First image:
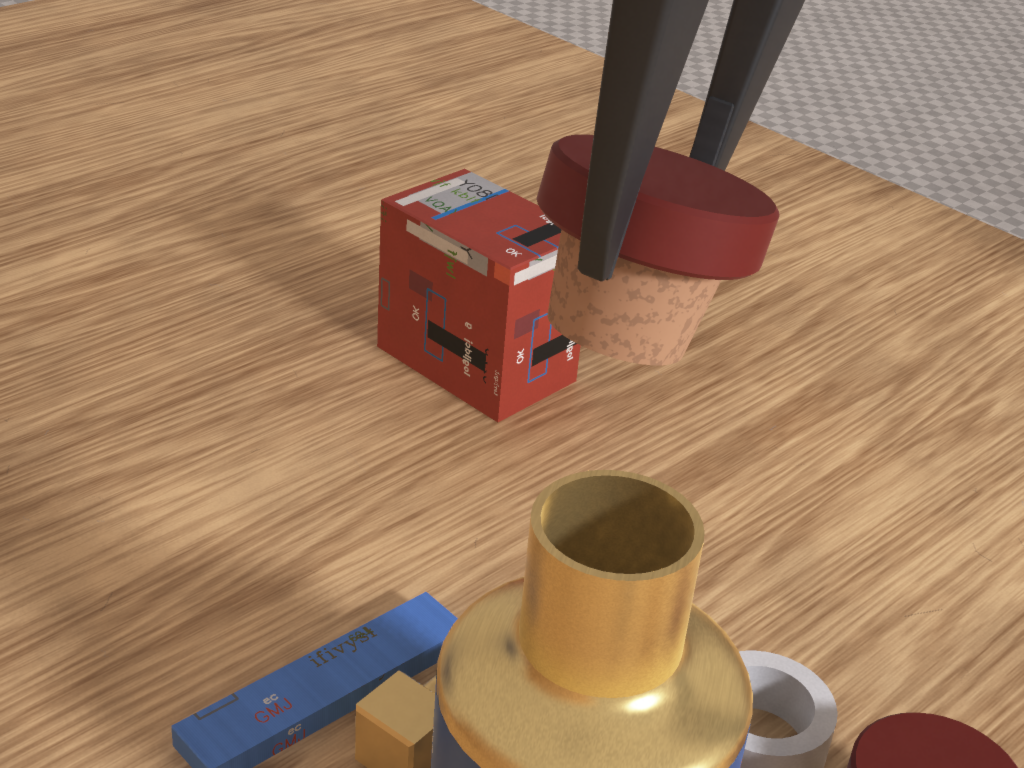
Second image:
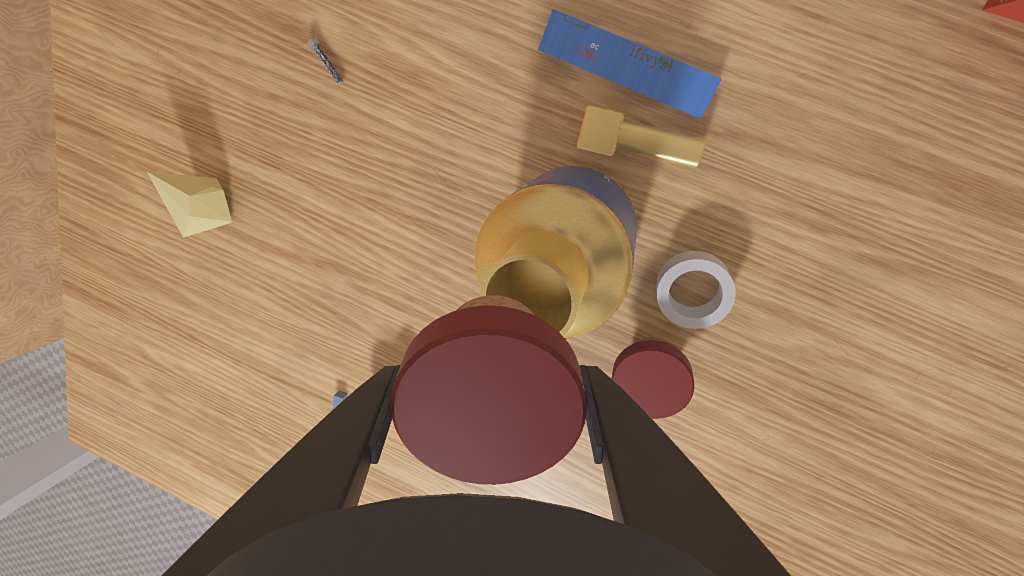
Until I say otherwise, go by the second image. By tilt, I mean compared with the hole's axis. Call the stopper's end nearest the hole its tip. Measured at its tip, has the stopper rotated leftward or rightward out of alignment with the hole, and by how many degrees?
Leftward, 15°
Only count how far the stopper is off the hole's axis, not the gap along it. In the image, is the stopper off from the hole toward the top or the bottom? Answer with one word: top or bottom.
top
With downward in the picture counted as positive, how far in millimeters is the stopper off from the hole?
-5.9 mm
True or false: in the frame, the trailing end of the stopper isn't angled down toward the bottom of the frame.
False
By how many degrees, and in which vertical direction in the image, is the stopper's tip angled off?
5° up
